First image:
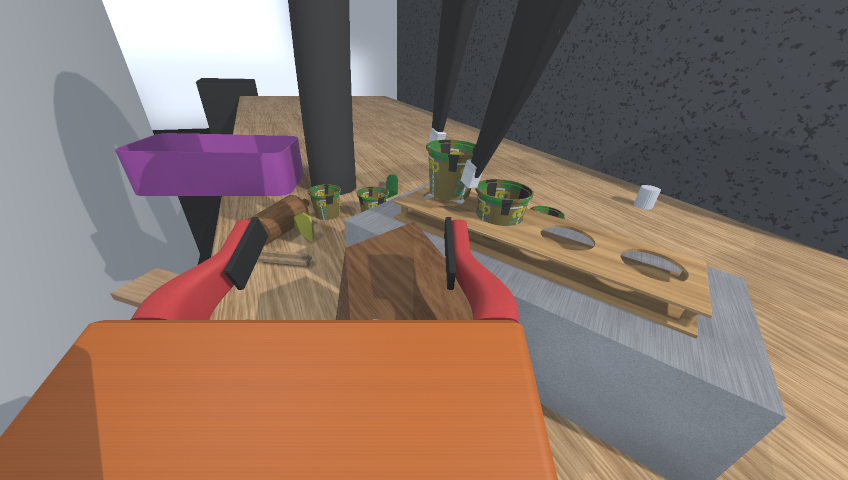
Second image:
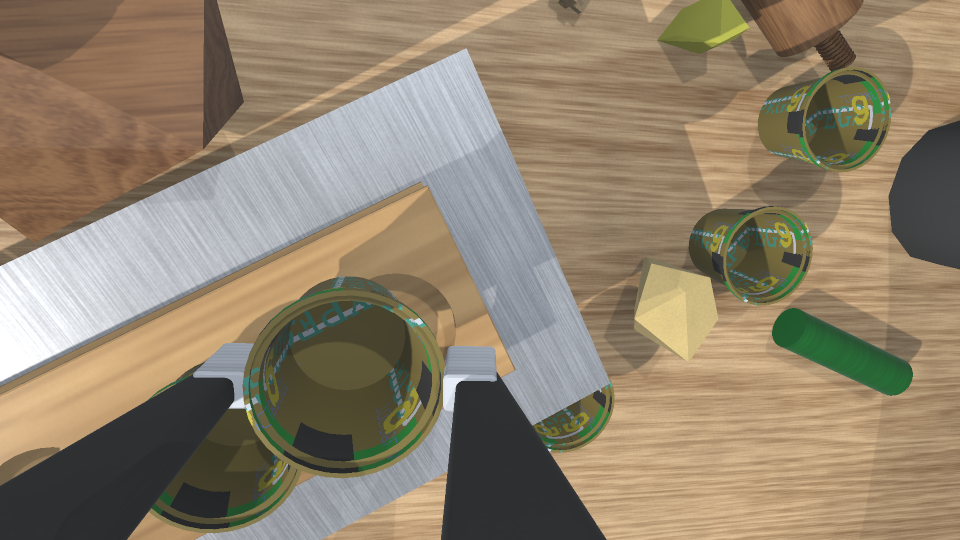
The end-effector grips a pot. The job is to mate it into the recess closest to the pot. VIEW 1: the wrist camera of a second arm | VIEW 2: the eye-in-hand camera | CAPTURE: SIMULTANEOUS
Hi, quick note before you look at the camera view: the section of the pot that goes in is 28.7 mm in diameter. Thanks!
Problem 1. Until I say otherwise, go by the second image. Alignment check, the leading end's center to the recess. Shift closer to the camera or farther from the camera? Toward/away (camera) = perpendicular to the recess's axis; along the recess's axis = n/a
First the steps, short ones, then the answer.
The second image: leading end at (348,335), recess at (394,334)
The first image: leading end at (449,191), recess at (444,197)
Let g be the gap along the axis, d the offset away from the second image's camera, and s the offset to the right in the second image
s ≈ -11.1 mm
In the second image it looks -2.9 mm out along the axis: 0.31 g + 0.94 d + 0.1 s = -2.9
In the first image it looks 4.3 mm out along the axis: 0.92 g + 0.25 d + 0.29 s = 4.3
Solving: g = 9.5 mm, d = -5.1 mm
Final answer: farther
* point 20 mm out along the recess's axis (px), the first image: (446,172)
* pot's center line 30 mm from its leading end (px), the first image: (454,149)
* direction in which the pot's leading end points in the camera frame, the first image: [-0.06, 0.85, 0.53]
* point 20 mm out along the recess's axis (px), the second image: (402,361)
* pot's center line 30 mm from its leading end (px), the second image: (347,382)
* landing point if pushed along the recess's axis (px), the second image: (347,323)
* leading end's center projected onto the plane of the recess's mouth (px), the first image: (448,204)
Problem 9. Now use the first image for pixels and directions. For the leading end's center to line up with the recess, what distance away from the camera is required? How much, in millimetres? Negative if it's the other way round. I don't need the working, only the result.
11.6
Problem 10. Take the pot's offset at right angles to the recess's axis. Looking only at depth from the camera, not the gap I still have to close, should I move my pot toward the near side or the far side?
Toward the far side.
